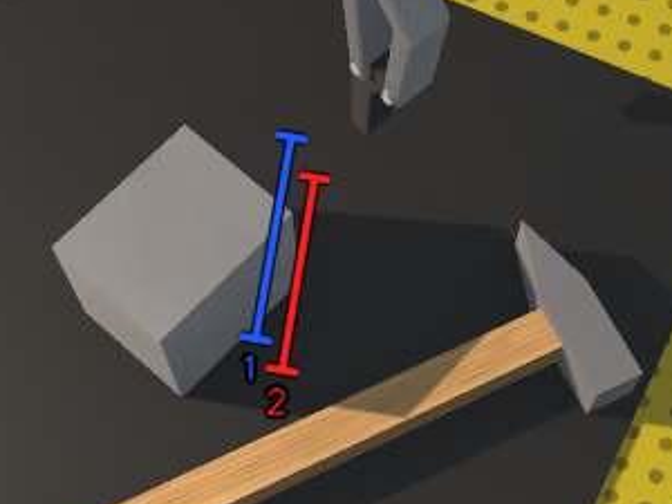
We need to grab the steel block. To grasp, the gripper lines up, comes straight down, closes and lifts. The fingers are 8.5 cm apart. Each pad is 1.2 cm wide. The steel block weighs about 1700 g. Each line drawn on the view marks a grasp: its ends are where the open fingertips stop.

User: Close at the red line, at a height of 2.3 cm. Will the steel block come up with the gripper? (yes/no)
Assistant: no
